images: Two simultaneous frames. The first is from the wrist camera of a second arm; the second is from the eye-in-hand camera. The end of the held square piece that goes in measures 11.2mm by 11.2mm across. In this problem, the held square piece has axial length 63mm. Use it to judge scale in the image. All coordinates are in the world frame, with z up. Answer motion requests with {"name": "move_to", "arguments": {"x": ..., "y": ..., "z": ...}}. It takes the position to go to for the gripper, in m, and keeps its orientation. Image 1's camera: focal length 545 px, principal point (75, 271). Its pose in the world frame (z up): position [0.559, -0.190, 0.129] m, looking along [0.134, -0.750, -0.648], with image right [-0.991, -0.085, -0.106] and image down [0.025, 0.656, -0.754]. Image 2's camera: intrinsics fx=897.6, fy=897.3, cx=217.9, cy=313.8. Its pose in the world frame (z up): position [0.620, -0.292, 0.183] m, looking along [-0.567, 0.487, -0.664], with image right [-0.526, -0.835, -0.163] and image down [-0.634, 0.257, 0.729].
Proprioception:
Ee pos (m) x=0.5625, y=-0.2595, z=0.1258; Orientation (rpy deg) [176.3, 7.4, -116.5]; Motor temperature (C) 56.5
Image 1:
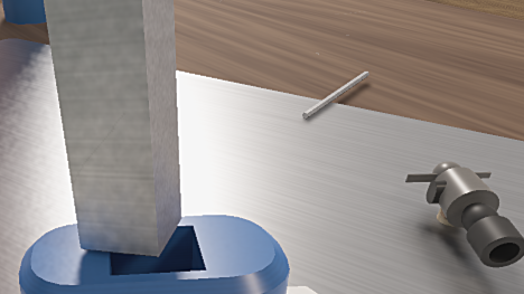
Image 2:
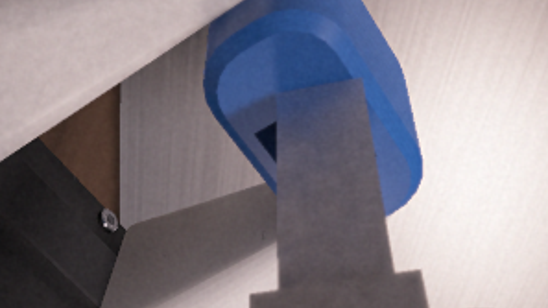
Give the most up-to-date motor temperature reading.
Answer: 56.5 C
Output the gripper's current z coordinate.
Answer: 0.1258
